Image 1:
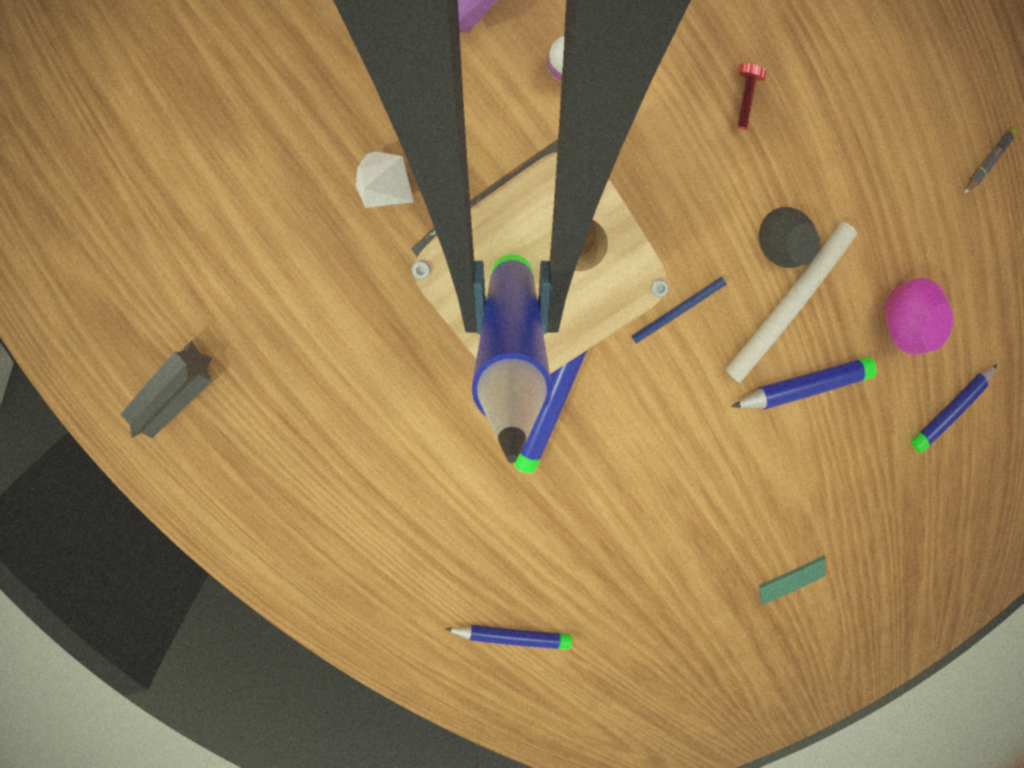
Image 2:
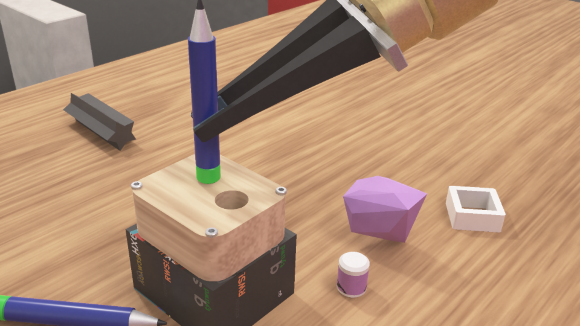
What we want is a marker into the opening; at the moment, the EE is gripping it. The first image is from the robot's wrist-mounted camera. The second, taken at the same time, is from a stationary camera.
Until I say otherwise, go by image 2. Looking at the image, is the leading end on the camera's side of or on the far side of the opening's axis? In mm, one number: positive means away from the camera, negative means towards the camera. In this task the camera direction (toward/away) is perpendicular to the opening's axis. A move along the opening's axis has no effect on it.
+22.8
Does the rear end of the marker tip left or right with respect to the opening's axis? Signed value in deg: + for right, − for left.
0.0
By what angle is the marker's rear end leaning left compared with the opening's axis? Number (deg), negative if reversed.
0.0
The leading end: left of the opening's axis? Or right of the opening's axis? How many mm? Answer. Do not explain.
Left, 13.2 mm
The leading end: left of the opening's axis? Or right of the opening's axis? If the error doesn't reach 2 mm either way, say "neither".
Left
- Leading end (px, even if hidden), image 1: x=512, y=273
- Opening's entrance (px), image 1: x=580, y=244
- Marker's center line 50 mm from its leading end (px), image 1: x=512, y=320
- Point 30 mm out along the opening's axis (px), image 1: x=593, y=262
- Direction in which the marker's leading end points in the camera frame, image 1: [0.00, -0.45, 0.89]
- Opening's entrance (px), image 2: x=231, y=199
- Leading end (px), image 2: x=208, y=178
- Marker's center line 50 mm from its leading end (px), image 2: x=204, y=104
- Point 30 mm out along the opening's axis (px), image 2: x=230, y=155
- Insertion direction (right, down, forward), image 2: [-0.02, 0.86, 0.52]
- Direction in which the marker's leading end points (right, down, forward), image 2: [-0.02, 0.86, 0.52]
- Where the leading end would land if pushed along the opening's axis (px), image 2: x=208, y=179
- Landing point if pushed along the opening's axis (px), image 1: x=512, y=273
